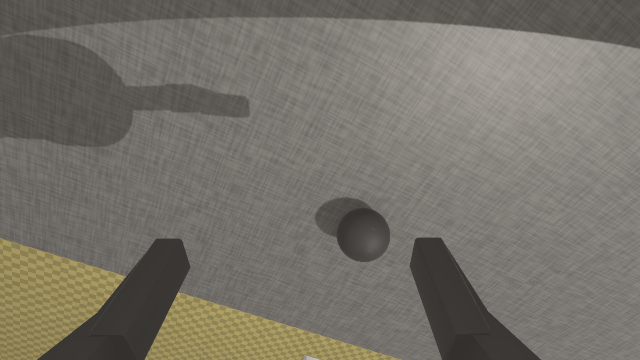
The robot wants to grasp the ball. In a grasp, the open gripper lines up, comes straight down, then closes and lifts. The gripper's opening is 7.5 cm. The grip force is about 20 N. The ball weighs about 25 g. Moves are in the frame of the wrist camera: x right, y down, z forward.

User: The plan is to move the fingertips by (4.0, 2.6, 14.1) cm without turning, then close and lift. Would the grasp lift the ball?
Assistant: Yes.

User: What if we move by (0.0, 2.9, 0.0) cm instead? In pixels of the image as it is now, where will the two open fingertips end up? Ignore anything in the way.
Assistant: (187, 339) and (411, 338)

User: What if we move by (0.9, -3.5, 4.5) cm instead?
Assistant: (247, 157) and (402, 157)

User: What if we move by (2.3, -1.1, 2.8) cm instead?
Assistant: (269, 211) and (443, 210)
